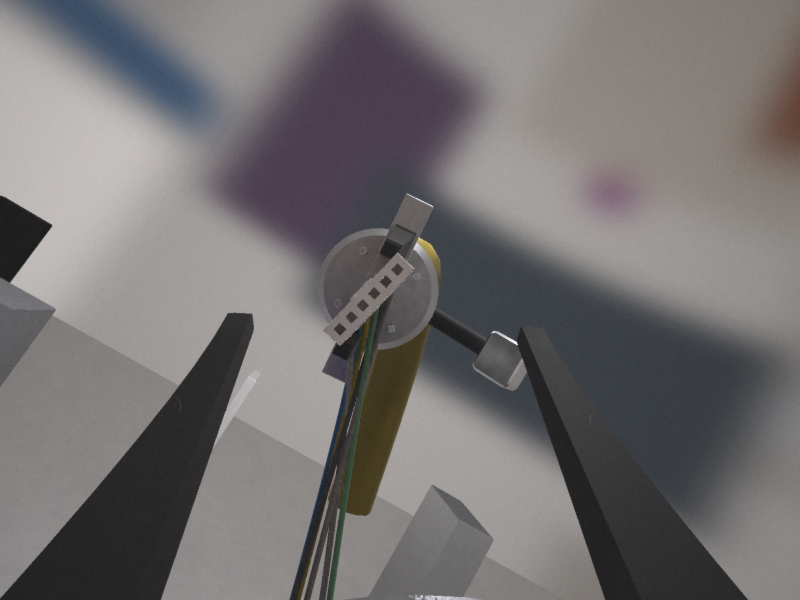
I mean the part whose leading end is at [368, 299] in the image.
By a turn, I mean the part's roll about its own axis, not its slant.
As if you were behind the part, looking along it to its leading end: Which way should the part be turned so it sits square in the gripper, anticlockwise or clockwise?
Clockwise
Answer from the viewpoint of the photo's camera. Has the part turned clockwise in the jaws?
Yes
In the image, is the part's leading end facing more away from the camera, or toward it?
Toward
